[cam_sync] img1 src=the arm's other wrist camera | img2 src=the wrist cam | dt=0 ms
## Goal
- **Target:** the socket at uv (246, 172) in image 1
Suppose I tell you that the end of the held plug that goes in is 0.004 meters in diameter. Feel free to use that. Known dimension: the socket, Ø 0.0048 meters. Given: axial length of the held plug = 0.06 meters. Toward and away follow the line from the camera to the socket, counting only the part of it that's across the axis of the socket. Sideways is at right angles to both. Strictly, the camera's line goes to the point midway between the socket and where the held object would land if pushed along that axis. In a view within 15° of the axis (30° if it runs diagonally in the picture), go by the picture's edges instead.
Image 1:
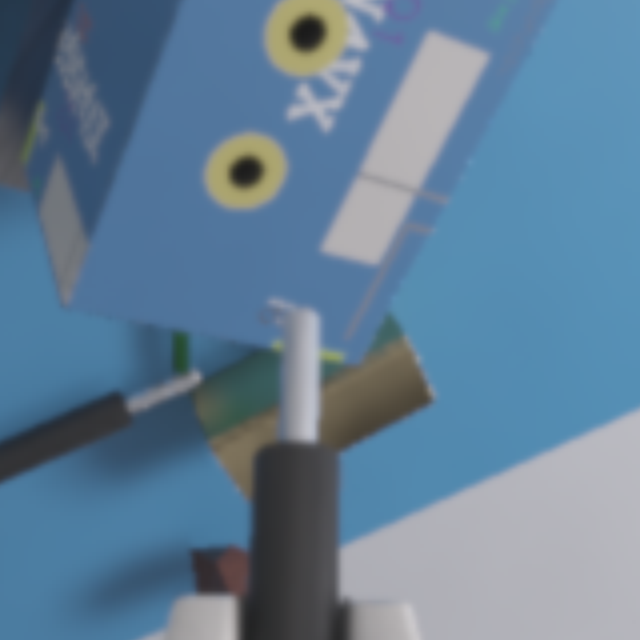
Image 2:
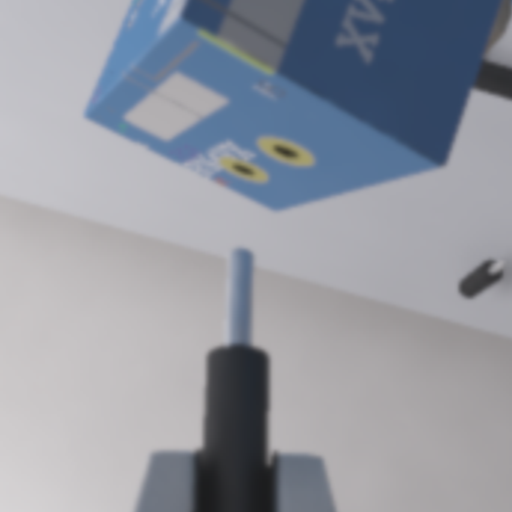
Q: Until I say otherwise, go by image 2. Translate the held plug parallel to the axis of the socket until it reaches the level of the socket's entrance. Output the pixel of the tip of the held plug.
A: (285, 134)
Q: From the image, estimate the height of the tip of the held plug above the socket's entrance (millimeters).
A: 20.2 mm
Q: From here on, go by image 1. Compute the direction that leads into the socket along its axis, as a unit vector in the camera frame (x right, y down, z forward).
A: [-0.32, -0.61, 0.72]
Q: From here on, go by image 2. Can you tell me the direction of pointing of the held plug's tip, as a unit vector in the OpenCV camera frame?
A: [0.01, -0.86, 0.50]
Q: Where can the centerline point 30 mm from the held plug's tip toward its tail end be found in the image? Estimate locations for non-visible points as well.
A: (236, 438)
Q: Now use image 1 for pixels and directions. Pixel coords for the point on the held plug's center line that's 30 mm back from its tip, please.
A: (294, 569)
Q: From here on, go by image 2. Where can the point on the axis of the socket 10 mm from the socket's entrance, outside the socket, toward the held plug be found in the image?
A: (265, 206)
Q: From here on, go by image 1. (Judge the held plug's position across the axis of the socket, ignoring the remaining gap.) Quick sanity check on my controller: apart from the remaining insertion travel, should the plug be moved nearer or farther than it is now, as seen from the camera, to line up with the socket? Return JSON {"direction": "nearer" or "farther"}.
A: {"direction": "nearer"}
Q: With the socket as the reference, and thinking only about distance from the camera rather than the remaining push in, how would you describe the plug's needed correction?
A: Closer to the camera
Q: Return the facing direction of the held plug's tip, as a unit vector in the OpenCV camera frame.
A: [0.01, -0.86, 0.50]
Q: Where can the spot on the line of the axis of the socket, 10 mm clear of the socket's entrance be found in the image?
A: (269, 213)
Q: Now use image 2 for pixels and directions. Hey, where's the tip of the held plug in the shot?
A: (241, 252)
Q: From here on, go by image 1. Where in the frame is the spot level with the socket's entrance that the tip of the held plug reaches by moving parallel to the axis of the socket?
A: (251, 222)
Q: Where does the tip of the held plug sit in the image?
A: (300, 314)
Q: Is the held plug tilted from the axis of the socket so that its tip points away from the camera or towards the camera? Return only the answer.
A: Towards
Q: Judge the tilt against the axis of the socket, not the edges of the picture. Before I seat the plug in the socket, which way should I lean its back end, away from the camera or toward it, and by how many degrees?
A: Toward the camera, by 12 degrees.
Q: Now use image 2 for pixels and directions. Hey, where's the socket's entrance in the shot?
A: (286, 151)
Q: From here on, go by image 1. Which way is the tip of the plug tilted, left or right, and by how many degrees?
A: Right, 25 degrees
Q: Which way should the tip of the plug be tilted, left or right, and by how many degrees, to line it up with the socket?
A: Left, 25 degrees
